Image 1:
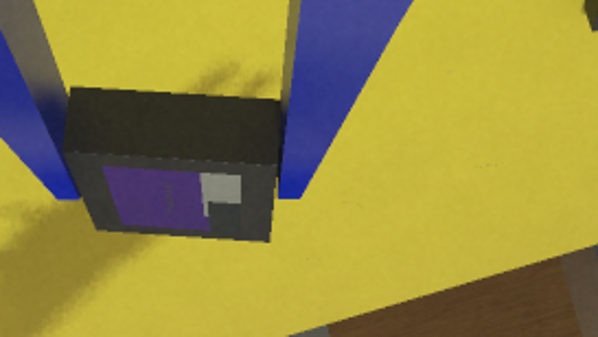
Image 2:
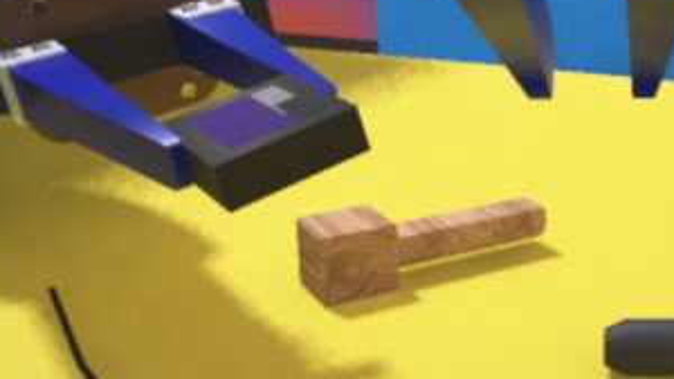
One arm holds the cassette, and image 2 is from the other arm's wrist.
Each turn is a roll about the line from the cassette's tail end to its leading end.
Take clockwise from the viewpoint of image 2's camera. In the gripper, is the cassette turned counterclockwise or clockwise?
Counterclockwise
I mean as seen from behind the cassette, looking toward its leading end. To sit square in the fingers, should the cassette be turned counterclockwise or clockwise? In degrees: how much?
4° counterclockwise
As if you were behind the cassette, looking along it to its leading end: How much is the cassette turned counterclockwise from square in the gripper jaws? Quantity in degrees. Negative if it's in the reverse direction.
-4
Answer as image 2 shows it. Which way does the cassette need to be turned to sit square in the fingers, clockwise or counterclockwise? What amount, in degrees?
4° clockwise
